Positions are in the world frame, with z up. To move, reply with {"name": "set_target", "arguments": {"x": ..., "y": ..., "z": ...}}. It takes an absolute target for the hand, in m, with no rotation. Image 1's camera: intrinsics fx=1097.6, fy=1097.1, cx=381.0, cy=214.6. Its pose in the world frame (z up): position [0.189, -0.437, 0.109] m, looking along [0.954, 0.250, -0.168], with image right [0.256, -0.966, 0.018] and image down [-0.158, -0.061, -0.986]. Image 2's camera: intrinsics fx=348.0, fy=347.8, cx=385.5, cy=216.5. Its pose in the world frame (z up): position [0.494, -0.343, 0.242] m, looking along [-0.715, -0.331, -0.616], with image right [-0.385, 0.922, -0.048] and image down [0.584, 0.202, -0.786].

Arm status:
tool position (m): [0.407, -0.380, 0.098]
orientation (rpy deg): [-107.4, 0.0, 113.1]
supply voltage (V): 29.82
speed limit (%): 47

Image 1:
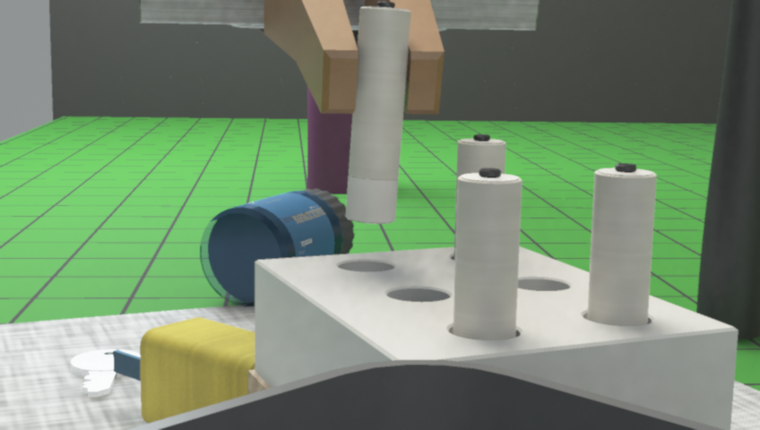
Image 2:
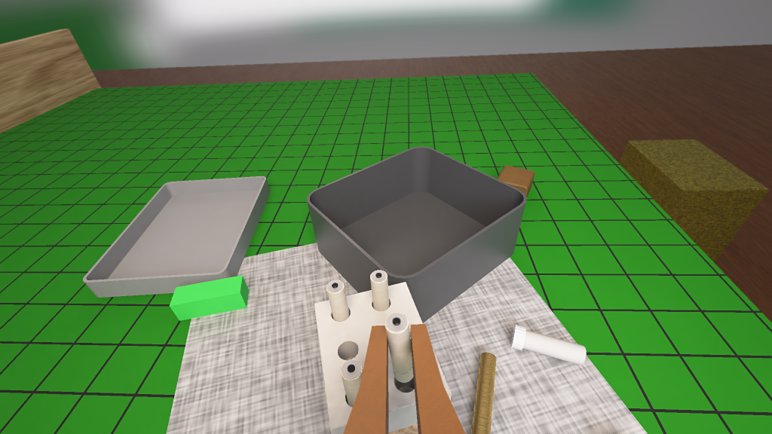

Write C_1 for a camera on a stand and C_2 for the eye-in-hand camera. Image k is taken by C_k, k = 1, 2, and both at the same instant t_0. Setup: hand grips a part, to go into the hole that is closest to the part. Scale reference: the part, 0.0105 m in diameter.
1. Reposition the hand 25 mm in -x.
{"name": "set_target", "arguments": {"x": 0.382, "y": -0.380, "z": 0.098}}
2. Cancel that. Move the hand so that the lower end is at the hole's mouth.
{"name": "set_target", "arguments": {"x": 0.406, "y": -0.380, "z": 0.088}}
